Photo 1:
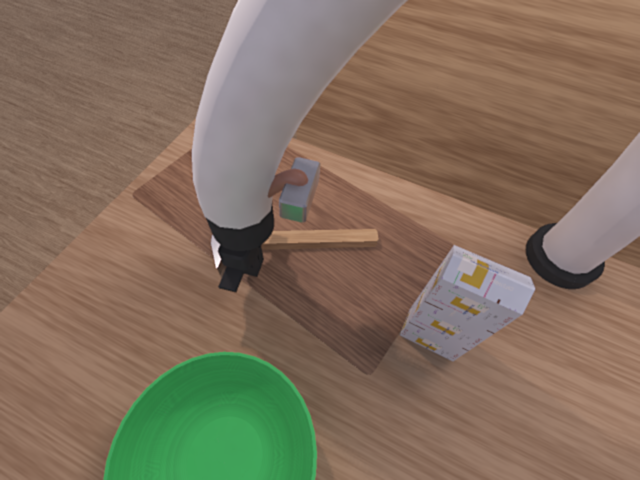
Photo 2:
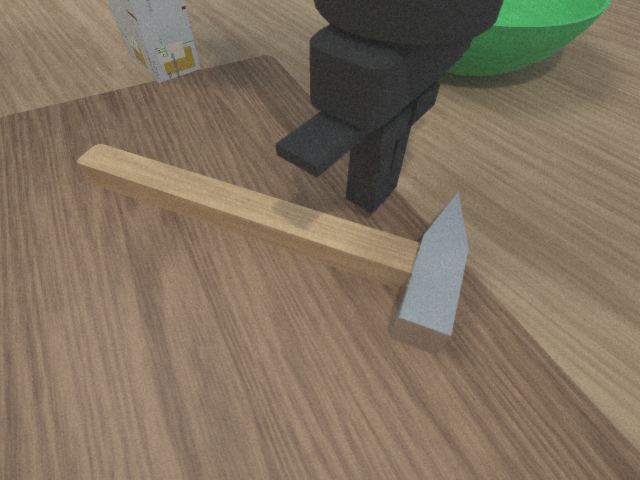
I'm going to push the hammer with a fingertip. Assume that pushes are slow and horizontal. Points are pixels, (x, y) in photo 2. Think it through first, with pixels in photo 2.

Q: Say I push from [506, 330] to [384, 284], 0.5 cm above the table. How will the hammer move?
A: Center of mass: [403, 265]
Looking along the push, its line passes 1.1 cm left of the center of mass.
Pushing on the left turns it clockwise.
Answer: It slides, and turns clockwise by about 20° (seen from above).
